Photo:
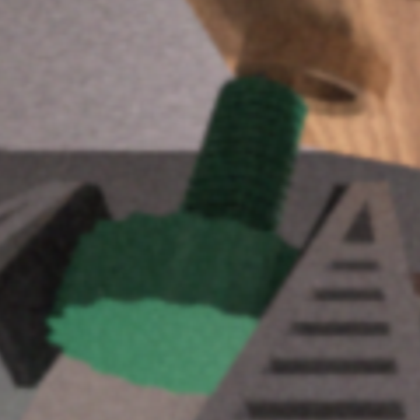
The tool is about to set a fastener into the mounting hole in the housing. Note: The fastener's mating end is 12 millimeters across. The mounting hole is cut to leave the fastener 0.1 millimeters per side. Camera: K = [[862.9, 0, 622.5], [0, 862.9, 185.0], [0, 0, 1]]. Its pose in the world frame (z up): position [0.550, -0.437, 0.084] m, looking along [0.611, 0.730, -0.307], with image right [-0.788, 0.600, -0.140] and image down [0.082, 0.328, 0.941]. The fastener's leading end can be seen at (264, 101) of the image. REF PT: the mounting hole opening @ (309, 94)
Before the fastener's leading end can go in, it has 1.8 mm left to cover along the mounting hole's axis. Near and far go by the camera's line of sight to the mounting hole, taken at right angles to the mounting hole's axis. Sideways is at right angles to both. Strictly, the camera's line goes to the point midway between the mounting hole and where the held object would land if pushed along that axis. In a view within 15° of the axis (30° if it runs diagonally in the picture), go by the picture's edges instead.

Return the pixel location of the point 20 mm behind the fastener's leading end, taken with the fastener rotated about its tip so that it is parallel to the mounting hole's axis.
(223, 241)

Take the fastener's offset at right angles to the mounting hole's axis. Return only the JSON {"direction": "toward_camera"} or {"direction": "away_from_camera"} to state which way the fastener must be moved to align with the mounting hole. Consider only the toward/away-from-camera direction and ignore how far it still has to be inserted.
{"direction": "toward_camera"}

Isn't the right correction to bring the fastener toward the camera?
Yes

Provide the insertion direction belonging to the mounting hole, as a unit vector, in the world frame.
[0.00, 0.00, -1.00]

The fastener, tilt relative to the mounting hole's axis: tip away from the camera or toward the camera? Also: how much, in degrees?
17.3° away

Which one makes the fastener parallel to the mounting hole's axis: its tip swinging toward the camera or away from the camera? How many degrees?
17.3° toward

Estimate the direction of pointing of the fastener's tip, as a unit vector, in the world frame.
[0.27, 0.13, -0.95]

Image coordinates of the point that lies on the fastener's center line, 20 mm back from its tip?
(227, 227)

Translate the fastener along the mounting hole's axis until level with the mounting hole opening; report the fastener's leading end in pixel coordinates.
(267, 90)

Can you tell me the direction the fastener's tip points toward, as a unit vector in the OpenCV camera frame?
[0.00, -0.83, 0.55]

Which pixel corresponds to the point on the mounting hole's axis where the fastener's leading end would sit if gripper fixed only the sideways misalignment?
(306, 106)
